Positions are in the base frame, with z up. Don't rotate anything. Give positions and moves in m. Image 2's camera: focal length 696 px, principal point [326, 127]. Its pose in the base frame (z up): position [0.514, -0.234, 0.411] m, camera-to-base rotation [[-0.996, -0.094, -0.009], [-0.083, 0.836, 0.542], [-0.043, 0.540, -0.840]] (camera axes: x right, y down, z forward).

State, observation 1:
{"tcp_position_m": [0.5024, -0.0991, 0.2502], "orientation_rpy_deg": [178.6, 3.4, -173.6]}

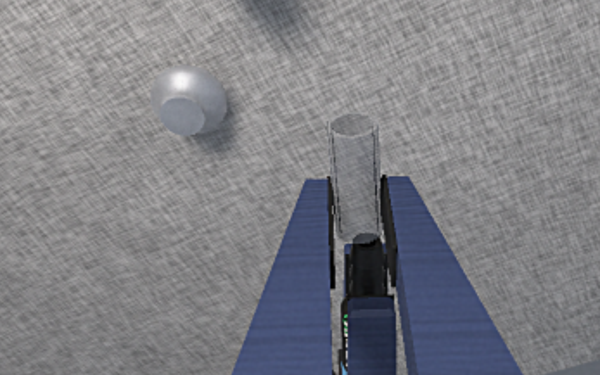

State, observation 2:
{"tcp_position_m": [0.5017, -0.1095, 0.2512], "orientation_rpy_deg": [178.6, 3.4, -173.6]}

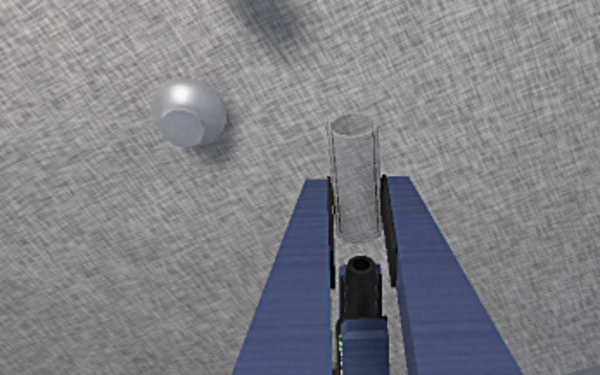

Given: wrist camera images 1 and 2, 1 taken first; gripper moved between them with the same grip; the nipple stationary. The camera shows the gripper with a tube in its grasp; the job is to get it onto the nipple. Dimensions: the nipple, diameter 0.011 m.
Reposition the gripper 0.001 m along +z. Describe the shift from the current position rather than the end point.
[0.0000, 0.0000, 0.0010]
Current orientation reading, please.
[178.6, 3.4, -173.6]
